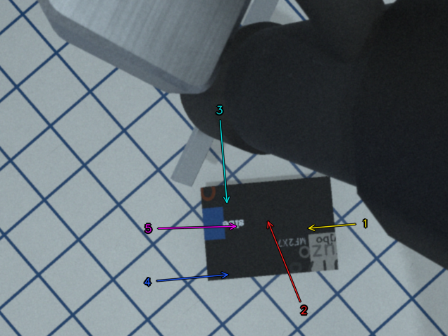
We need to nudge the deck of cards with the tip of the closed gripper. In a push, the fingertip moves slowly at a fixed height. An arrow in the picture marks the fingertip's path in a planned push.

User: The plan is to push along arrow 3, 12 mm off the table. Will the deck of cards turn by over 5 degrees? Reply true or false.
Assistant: true

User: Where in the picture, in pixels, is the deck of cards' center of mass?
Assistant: (269, 226)

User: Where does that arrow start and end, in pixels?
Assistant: From (220, 120) to (226, 202)
